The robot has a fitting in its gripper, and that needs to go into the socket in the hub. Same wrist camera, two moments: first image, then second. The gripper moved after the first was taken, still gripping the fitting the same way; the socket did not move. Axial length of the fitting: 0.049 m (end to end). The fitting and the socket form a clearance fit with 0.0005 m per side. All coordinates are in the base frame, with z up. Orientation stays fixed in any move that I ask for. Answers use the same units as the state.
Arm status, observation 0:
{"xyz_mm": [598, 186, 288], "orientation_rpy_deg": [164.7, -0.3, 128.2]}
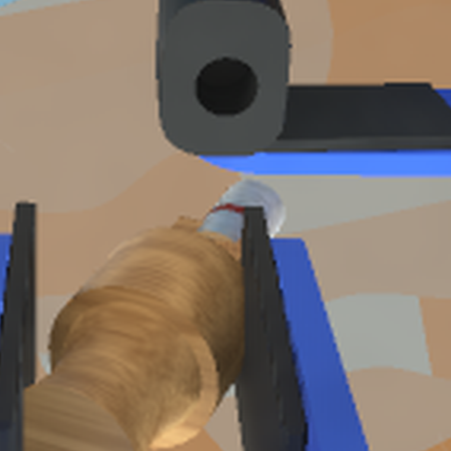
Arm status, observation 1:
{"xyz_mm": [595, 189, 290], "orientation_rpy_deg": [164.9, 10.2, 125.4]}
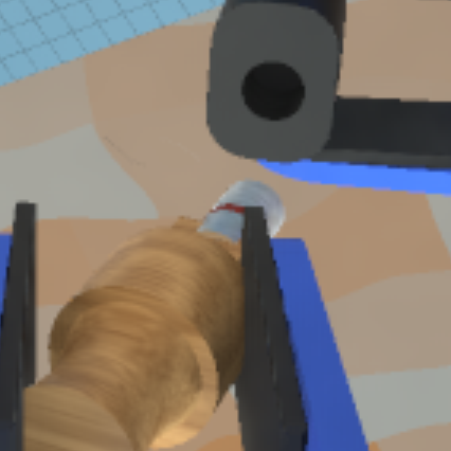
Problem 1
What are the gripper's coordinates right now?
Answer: [595, 189, 290]
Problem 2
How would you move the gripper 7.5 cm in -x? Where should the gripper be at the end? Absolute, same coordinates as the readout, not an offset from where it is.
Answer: [520, 189, 290]
